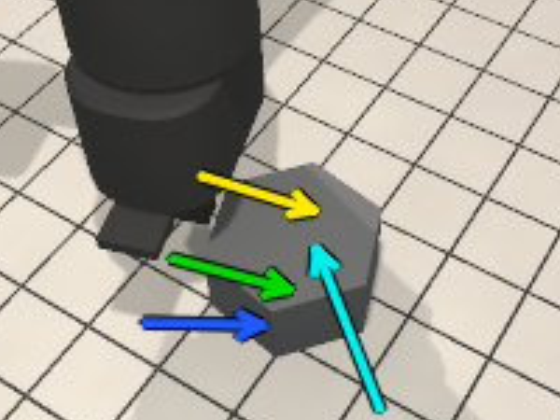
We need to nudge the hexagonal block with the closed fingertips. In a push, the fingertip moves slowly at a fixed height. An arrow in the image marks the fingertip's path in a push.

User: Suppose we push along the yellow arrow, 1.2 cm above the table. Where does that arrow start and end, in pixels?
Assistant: From [201, 176] to [314, 210]

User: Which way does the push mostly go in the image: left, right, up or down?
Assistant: right

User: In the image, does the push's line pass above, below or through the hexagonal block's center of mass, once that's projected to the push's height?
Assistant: Above it

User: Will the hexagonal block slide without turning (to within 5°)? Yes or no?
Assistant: No
